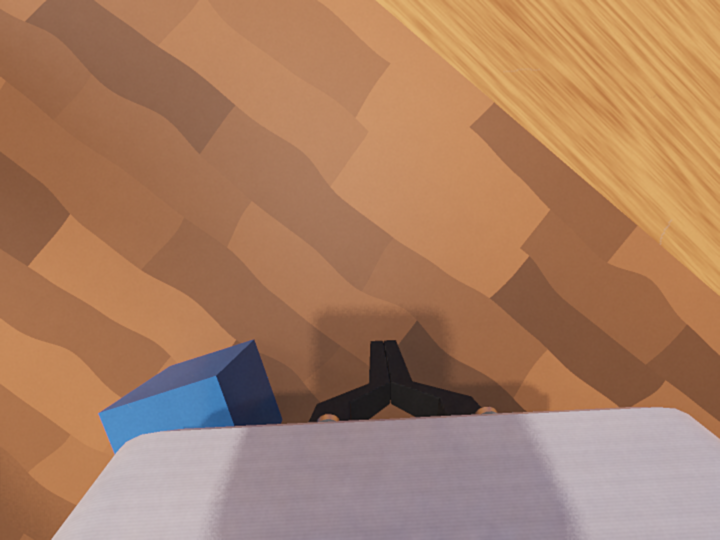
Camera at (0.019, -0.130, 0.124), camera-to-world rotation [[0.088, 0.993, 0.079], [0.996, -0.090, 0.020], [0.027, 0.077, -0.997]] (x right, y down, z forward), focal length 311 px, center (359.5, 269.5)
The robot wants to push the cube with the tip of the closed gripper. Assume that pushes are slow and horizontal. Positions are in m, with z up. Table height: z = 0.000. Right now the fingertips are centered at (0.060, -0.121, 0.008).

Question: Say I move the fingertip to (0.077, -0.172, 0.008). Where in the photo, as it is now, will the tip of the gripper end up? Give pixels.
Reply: (256, 406)

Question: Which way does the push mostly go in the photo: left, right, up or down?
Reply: left

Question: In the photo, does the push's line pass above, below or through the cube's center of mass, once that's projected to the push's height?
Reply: Below it

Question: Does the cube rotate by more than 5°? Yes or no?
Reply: Yes

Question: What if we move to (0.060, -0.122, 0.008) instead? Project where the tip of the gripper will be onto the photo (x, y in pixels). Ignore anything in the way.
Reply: (381, 350)

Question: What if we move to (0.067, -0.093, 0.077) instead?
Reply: (600, 514)

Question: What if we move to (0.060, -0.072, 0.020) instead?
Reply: (526, 348)
